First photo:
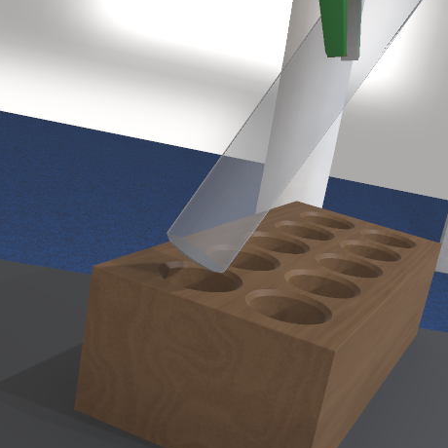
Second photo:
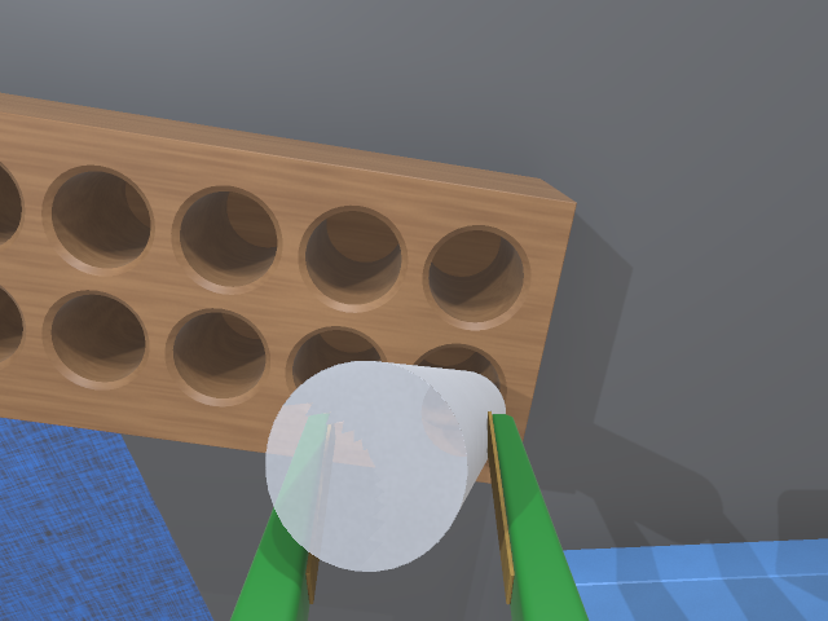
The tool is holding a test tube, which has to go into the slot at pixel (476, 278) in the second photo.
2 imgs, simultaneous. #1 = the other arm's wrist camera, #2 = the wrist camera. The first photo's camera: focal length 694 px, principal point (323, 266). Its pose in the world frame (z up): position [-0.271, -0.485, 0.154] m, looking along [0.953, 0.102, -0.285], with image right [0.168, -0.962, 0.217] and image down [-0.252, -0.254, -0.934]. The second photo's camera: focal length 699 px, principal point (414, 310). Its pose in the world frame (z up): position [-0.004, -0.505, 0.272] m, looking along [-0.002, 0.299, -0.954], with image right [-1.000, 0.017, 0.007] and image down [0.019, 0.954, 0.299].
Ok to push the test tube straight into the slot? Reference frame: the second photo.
Not yet. Tilt the test tube's rear end 4° to the right and 25° further from the camera, pivoting on its tip. Shift the test tube 13.9 mm to the right and 39.3 mm nearer to the camera. Then push it straight in.
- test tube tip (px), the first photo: (194, 253)
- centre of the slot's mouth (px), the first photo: (289, 306)
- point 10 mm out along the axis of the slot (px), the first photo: (294, 281)
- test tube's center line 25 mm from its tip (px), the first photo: (231, 202)
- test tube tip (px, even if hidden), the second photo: (463, 413)
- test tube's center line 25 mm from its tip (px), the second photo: (455, 417)
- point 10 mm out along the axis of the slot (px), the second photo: (479, 287)
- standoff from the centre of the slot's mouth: 9.0 mm
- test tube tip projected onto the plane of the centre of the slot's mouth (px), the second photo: (461, 401)
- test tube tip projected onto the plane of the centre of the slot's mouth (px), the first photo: (191, 275)
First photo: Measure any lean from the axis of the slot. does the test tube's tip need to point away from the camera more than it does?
yes
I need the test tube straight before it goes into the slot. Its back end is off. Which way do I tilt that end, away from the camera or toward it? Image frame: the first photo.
Toward the camera.
